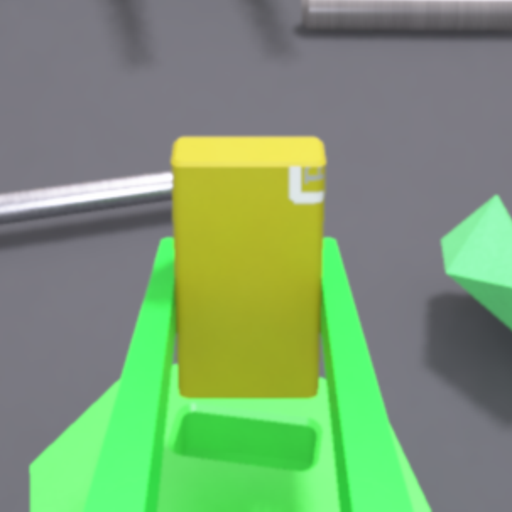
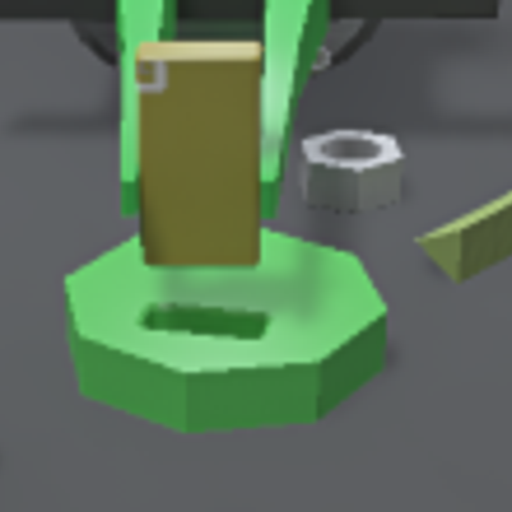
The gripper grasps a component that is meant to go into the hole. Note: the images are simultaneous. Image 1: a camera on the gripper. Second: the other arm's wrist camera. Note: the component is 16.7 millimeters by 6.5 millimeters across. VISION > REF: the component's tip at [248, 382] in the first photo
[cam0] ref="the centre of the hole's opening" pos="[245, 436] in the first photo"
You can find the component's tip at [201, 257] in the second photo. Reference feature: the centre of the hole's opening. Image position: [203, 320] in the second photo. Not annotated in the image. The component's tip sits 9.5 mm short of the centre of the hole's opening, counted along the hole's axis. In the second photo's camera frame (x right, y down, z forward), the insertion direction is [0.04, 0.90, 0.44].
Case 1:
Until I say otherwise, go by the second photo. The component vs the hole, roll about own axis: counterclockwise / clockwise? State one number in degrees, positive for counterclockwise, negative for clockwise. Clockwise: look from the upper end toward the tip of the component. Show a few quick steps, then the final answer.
Across its tip, its midline runs from [145, 257] to [257, 258]
Matched to the hole, that would run from [147, 253] to [256, 263]
So it's rolled about 10° counterclockwise
Answer: 10

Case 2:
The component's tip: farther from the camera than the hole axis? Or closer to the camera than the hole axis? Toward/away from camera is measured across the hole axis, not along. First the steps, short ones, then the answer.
The second photo: tip at [201, 257], hole at [203, 320]
The first photo: tip at [248, 382], hole at [245, 436]
Let g be the gap along the axis, d the offset away from the second photo's camera, and s the offset to the right in the second photo
s ≈ -0.4 mm
In the second photo it looks 8.9 mm out along the axis: 0.88 g + 0.47 d = 8.9
In the first photo it looks 5.9 mm out along the axis: 0.7 g - 0.71 d - 0.02 s = 5.9
Solving: g = 9.5 mm, d = 1.1 mm
Answer: farther

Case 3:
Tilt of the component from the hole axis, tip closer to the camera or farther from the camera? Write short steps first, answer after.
Tip at [201, 257]
30 mm back along its center line: [198, 59]
If it were straight, that would be at [200, 57]
The difference has a component of 2.3 px closer to the camera
At about 2.54 px/mm, that's 2.3 / 2.54 = 0.9 mm
Its upper end leans asin(0.9 / 30) = 2° that way, so its tip points farther from the camera
Answer: farther

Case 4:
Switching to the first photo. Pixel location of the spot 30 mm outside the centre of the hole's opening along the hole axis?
[243, 233]

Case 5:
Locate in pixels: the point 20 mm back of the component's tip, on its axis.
[248, 239]

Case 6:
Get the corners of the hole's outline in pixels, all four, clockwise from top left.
[184, 405], [318, 422], [312, 468], [170, 449]

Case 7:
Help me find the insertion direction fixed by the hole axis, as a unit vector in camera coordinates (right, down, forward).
[0.01, 0.93, 0.36]

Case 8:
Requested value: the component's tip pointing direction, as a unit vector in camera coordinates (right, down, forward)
[0.00, 0.94, 0.33]

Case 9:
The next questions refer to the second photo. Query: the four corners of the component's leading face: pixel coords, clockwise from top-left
[146, 248], [257, 249], [256, 267], [144, 266]

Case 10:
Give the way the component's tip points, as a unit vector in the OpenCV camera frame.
[0.05, 0.88, 0.47]

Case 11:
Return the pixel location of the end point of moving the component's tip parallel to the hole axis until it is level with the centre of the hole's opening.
[201, 317]

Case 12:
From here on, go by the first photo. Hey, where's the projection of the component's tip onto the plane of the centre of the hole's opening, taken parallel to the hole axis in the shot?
[248, 442]

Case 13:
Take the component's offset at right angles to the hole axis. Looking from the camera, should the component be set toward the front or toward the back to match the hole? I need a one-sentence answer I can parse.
It should be set toward the back.

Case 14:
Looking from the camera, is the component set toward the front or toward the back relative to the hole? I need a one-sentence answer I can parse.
It is set toward the front.
